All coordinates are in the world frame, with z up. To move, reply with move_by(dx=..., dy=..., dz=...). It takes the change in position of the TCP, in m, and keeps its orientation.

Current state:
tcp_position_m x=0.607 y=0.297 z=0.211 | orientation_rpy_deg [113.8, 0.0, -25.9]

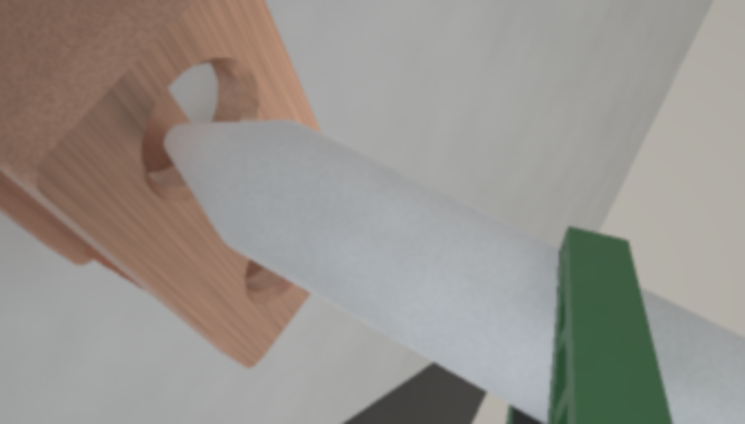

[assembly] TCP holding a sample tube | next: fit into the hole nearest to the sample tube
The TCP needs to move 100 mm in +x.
move_by(dx=0.100, dy=0.000, dz=0.000)
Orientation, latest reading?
[113.8, 0.0, -25.9]
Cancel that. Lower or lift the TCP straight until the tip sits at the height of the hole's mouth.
move_by(dx=0.000, dy=0.000, dz=-0.001)
